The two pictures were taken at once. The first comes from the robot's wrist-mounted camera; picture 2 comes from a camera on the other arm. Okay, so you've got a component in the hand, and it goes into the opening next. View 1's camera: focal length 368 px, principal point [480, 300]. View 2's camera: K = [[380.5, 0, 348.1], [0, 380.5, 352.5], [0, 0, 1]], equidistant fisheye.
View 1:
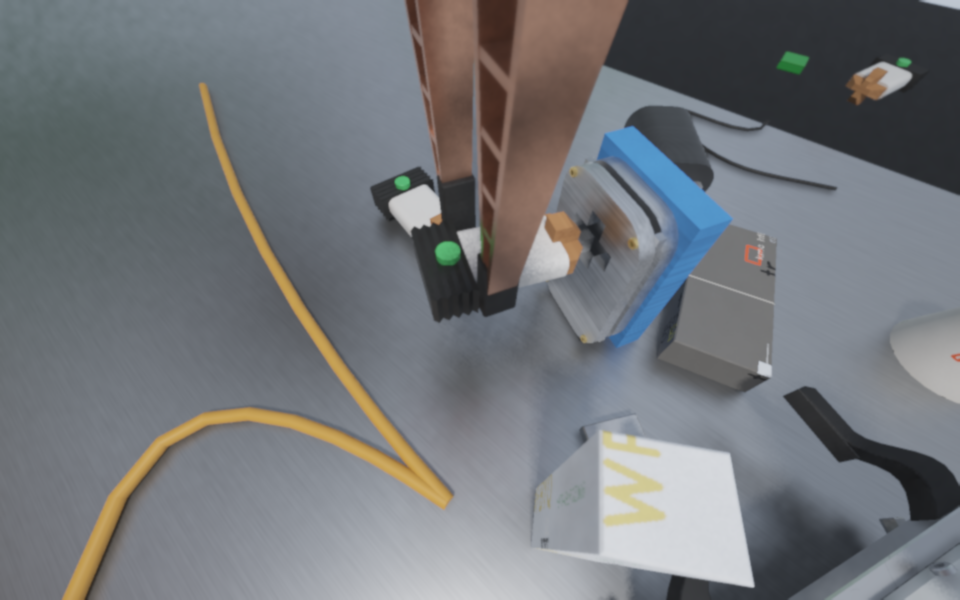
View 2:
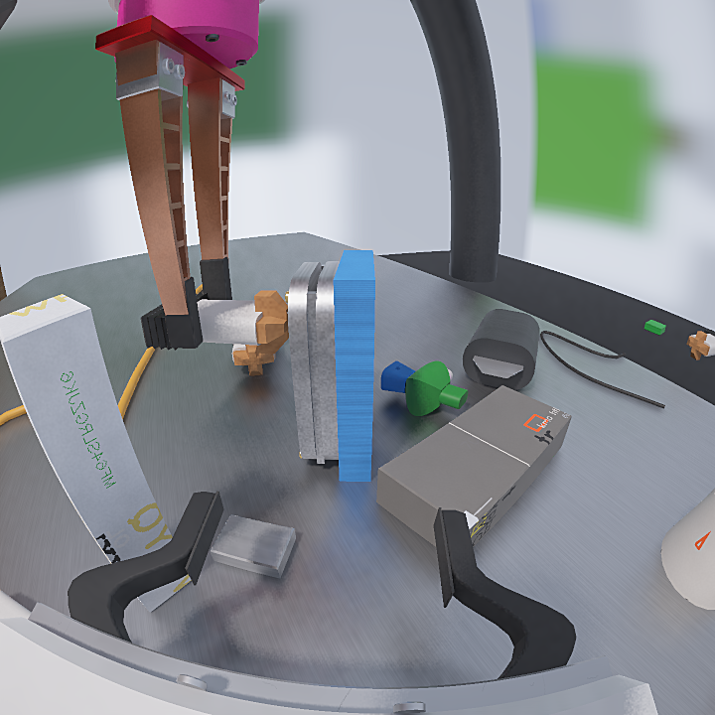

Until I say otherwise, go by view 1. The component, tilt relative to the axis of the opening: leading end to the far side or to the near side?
near side
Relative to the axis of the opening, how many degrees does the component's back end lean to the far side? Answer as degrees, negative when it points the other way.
2
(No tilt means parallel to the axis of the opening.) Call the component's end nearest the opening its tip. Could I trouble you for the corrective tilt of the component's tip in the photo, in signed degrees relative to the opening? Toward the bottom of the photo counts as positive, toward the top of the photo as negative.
-4°
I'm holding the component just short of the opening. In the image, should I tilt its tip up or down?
Up
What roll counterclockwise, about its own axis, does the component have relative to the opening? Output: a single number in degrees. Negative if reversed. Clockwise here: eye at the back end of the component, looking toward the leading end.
0
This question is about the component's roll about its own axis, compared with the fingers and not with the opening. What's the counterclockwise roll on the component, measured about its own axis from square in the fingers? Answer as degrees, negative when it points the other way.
0
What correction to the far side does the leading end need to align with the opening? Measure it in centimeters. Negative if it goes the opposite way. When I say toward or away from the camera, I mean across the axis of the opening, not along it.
-0.06
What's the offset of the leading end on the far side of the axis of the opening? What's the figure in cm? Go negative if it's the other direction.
0.06
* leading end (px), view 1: [574, 239]
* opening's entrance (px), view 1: [589, 241]
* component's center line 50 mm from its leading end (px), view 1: [451, 267]
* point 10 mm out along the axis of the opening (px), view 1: [567, 248]
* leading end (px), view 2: [288, 323]
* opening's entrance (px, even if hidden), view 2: [301, 327]
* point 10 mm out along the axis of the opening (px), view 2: [277, 327]
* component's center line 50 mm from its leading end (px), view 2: [182, 319]
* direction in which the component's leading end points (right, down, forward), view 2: [0.99, 0.06, -0.11]
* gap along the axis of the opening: 0.59 cm
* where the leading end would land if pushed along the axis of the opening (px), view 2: [302, 323]
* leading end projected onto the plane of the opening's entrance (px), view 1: [587, 235]
